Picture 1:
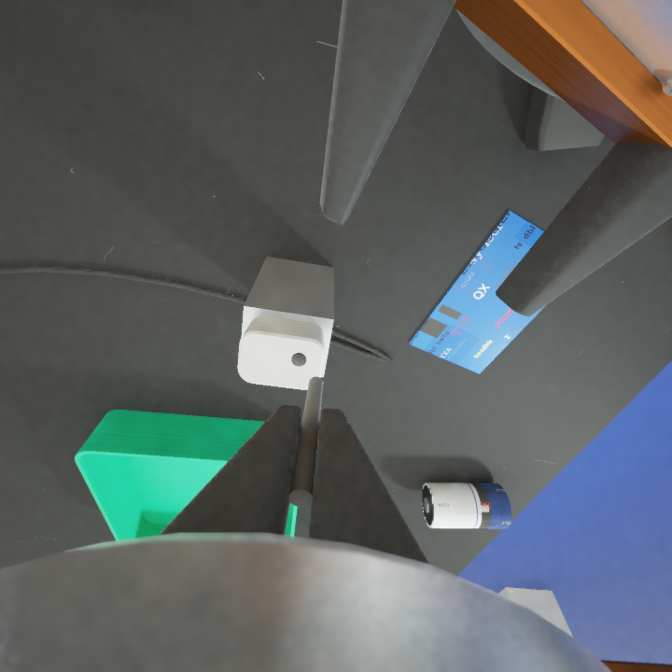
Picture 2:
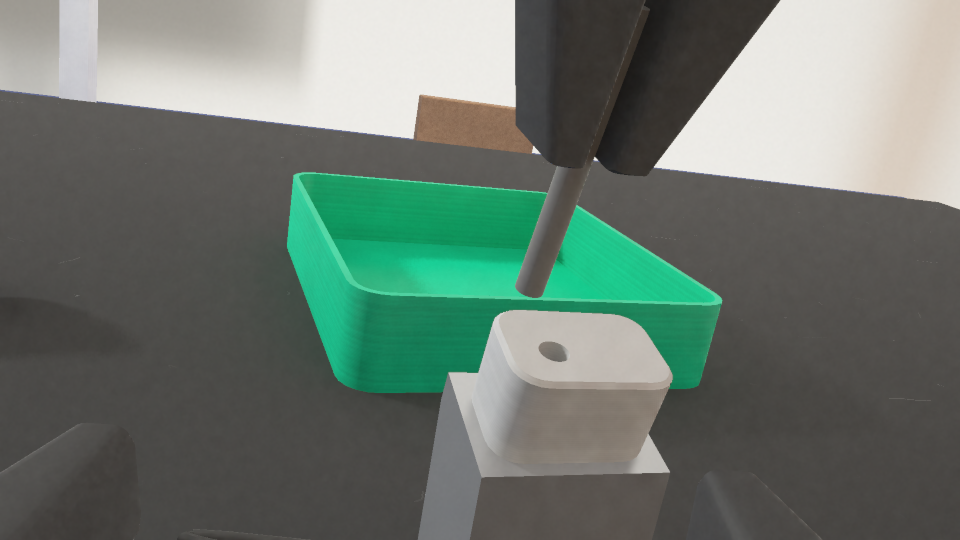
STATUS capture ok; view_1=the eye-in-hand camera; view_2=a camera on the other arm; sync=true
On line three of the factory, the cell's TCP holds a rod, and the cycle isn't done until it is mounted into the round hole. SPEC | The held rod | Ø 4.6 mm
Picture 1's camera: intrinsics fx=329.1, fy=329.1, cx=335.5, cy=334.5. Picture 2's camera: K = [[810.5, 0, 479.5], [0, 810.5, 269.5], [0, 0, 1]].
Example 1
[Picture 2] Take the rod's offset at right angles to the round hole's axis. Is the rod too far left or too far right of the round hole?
left
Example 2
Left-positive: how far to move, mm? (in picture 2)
-7 mm
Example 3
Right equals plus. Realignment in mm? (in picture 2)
7 mm
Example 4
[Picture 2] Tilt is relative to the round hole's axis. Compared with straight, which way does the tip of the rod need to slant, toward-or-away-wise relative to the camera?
Away from the camera
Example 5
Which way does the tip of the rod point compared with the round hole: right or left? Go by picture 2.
Left
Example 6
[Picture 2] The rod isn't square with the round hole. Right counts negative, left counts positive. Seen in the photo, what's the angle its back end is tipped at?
-2°
